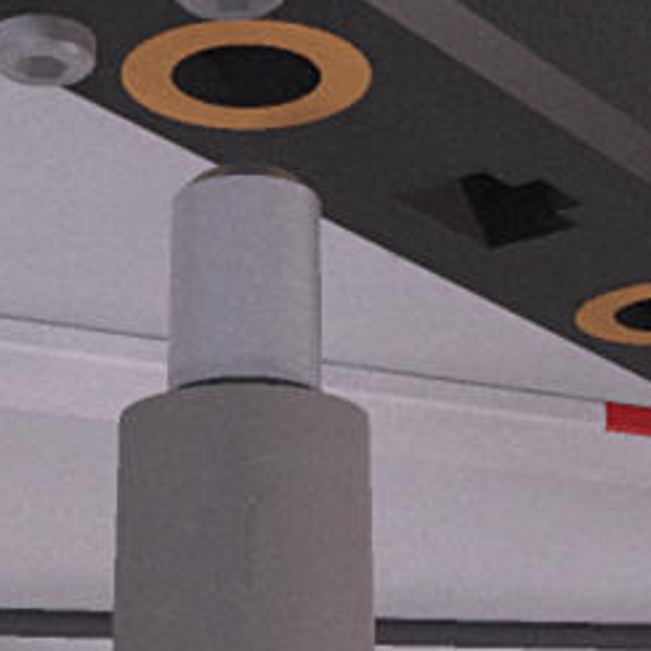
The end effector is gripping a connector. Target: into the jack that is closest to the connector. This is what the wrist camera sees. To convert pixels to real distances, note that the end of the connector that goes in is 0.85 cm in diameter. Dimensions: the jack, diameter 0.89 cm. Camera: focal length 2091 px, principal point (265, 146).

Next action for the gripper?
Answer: It's lined up and straight, so guide it straight in.
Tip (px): (245, 183)
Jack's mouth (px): (246, 76)
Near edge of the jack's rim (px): (246, 42)
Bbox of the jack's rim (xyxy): [170, 42, 322, 108]
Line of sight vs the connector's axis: 67 deg
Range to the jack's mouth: 12.2 cm
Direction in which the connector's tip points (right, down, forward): [0.00, -0.91, 0.41]
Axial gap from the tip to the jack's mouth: 6.8 mm
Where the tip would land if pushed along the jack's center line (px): (246, 76)
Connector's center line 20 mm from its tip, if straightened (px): (244, 531)
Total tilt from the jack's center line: 0 deg
